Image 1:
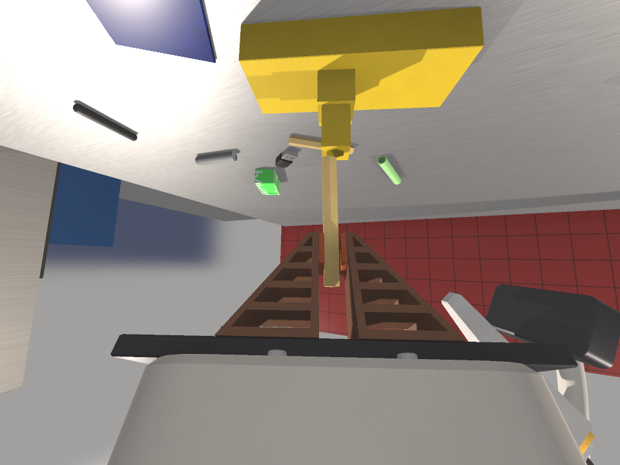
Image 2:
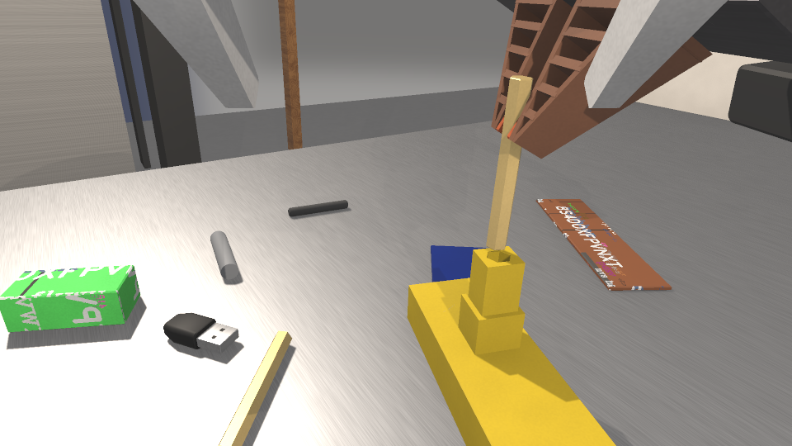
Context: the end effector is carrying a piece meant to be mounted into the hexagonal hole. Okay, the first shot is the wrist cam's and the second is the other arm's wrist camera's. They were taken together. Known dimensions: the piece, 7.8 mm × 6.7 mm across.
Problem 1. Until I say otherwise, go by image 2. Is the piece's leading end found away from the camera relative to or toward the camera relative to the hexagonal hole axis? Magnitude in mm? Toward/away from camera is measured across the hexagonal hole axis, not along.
Away, 3 mm
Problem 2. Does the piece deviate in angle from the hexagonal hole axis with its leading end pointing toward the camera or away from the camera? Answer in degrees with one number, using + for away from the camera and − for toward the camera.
+1
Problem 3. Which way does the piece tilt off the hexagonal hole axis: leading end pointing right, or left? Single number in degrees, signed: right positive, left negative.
-1
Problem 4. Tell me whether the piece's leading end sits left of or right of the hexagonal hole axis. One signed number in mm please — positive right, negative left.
-1
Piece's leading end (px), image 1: (328, 158)
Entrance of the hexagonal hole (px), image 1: (335, 153)
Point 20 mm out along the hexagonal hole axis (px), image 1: (335, 194)
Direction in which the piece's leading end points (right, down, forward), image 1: [-0.01, -0.99, 0.13]
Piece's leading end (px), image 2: (496, 245)
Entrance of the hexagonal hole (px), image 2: (498, 256)
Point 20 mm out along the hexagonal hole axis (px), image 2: (505, 204)
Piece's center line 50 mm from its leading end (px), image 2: (517, 107)
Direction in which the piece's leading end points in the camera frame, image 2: [-0.05, 0.90, 0.44]
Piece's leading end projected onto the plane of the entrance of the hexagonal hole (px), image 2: (495, 252)
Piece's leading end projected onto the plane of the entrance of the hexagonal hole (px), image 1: (328, 153)
